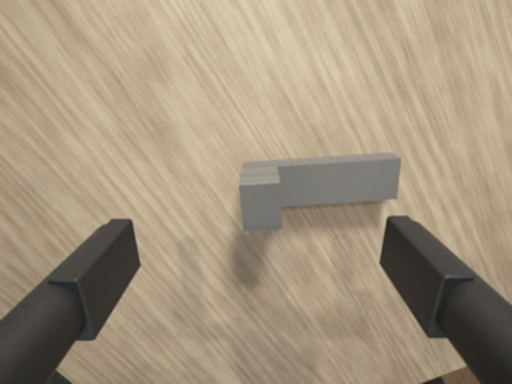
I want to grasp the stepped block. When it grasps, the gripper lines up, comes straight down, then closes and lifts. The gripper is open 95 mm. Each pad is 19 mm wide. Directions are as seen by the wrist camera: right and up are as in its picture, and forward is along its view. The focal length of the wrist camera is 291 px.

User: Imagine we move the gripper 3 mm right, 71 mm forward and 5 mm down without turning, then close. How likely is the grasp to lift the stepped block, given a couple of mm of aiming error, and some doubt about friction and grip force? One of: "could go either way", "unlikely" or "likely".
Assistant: could go either way

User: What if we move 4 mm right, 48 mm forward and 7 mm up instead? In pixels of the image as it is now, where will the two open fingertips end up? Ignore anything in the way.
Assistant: (180, 216) and (352, 214)

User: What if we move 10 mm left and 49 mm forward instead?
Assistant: (155, 227) and (326, 226)

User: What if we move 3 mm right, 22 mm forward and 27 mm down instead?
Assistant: (163, 294) and (368, 292)
